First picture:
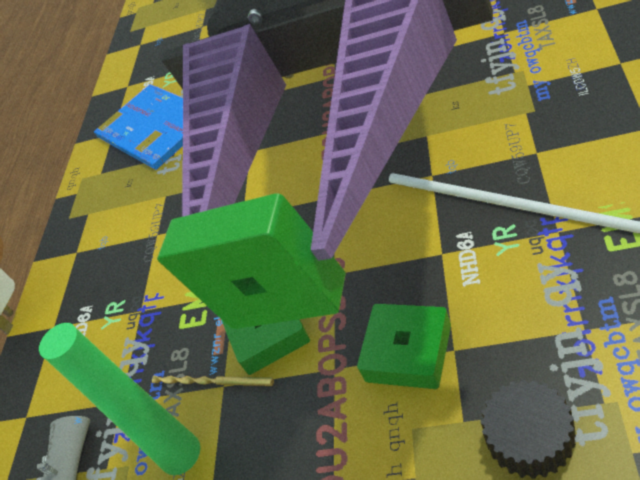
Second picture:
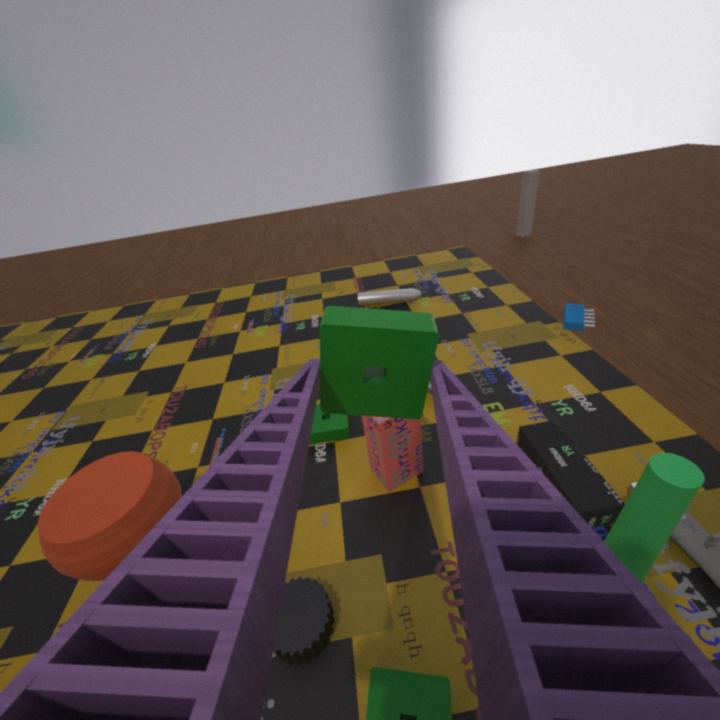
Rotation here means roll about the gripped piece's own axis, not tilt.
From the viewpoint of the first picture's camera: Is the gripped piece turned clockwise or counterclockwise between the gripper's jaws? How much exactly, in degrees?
4° counterclockwise

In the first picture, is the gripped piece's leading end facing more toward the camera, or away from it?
toward

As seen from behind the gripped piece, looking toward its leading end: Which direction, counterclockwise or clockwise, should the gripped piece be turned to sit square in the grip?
counterclockwise
